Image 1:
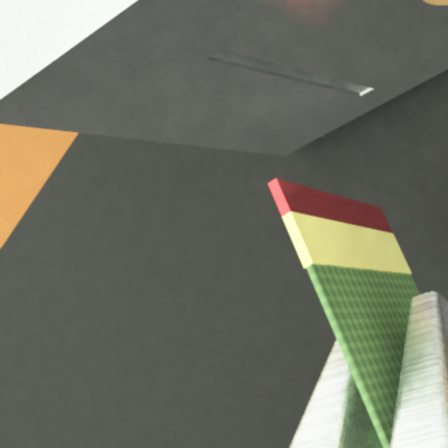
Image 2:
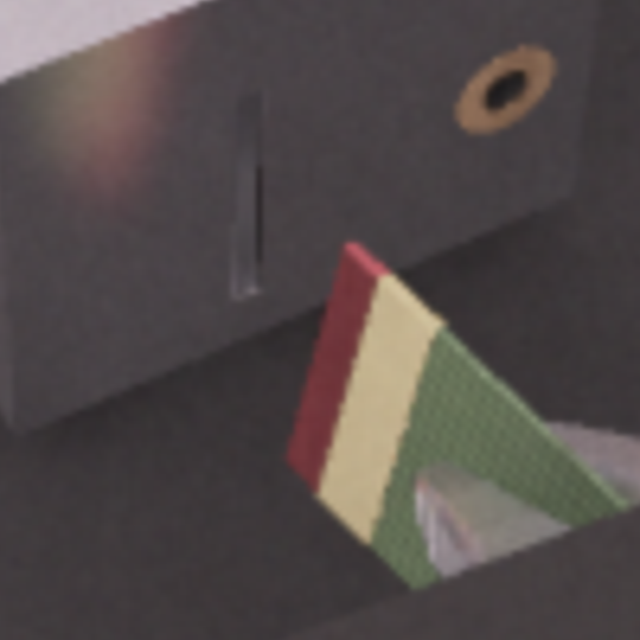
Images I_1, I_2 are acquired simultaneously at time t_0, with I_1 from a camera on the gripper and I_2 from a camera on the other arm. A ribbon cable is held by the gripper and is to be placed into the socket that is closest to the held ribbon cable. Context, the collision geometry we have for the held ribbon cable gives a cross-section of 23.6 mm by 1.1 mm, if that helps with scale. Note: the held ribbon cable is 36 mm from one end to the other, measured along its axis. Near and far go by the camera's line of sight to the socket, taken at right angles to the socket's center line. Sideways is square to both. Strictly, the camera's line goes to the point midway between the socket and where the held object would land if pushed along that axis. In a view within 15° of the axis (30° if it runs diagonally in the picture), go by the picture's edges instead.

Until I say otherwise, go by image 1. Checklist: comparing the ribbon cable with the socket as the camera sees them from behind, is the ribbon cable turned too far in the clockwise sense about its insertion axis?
Yes
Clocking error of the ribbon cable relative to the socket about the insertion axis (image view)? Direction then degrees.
CW 12 deg
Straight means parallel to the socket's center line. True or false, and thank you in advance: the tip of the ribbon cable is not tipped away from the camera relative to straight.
False
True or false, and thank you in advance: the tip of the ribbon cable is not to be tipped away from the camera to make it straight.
True
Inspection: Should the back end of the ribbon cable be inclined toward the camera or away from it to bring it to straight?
The back end should be inclined 6° away from the camera.
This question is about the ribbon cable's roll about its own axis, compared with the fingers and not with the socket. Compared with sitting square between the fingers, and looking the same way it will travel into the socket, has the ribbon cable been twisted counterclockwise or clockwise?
clockwise
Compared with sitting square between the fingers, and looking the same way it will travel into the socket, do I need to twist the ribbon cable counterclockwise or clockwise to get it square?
counterclockwise
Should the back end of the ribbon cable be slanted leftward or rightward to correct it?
It should be slanted leftward.
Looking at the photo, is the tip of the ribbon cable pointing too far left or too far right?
It's pointing too far left.
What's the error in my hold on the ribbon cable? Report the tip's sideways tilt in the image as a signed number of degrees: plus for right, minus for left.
-8°
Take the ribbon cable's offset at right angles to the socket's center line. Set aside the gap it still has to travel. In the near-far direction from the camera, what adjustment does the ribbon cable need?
Move it nearer the camera.
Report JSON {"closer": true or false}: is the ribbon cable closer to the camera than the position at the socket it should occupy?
{"closer": false}
